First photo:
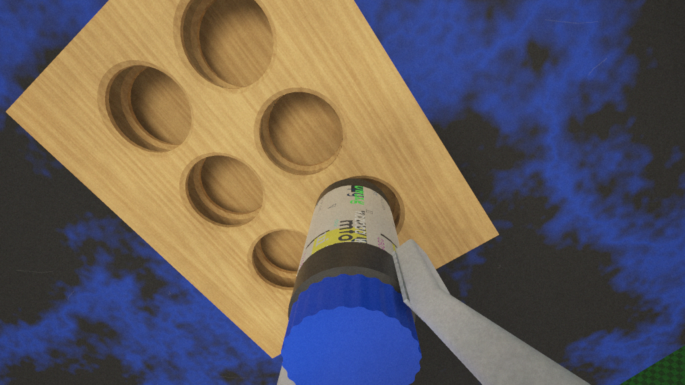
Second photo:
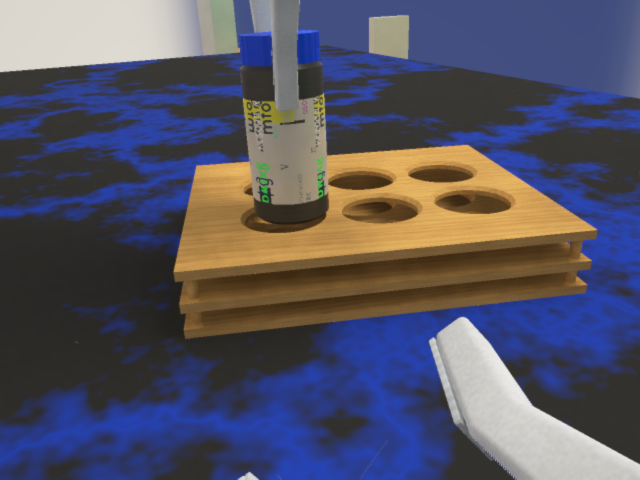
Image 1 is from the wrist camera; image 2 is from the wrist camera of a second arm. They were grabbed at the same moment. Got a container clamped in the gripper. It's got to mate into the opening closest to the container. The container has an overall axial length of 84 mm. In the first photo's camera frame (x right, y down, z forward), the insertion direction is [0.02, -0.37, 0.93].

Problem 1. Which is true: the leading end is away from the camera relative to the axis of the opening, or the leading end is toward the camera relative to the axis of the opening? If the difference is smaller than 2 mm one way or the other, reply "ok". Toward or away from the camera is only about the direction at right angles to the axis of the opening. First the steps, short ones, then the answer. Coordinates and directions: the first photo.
The first photo: leading end at (352, 212), opening at (362, 215)
The second photo: leading end at (292, 212), opening at (283, 215)
Let g be the gap along the axis, d the offset away from the first photo's camera, and s the offset to the right in the first photo
s ≈ -4.7 mm
In the first photo it looks -2.2 mm out along the axis: 0.44 g + 0.9 d + 0.03 s = -2.2
In the second photo it looks 1.5 mm out along the axis: 0.93 g + 0.18 d - 0.32 s = 1.5
Solving: g = 0.5 mm, d = -2.5 mm
Answer: Toward
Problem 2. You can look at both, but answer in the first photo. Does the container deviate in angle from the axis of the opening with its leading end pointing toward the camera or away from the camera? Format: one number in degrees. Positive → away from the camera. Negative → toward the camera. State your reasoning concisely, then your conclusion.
Leading end at (352, 212)
50 mm back along its center line: (351, 275)
If it were straight, that would be at (353, 273)
The difference has a component of 1.8 px away from the camera
At about 2.35 px/mm, that's 1.8 / 2.35 = 0.8 mm
Its tail end leans asin(0.8 / 50) = 1° that way, so its leading end points toward the camera
Answer: -1
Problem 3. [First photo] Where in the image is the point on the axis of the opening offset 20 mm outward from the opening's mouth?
(363, 235)
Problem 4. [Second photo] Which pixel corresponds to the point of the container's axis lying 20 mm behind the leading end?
(289, 174)
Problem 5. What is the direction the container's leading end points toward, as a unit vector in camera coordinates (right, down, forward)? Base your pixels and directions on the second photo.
[0.05, 0.91, 0.41]
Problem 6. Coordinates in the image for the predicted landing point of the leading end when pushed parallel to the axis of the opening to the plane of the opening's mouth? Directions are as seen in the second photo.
(292, 213)
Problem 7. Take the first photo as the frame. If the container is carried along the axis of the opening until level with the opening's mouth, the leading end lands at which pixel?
(352, 211)
